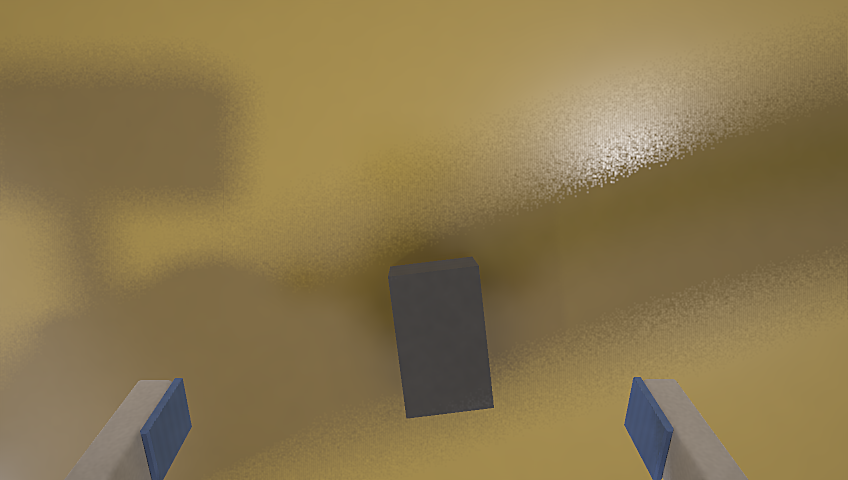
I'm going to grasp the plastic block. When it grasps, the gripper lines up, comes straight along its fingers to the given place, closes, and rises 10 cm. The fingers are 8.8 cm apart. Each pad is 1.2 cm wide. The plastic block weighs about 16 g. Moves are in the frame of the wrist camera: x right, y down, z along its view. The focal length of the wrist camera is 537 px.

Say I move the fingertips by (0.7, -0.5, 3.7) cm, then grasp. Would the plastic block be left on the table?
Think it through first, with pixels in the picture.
Open fingertips: (276, 343) and (603, 343)
Their height above the table: 2.6 cm
Way in: clear.
Between the pads: nothing. They close 0.8 cm short of it.
Answer: Yes
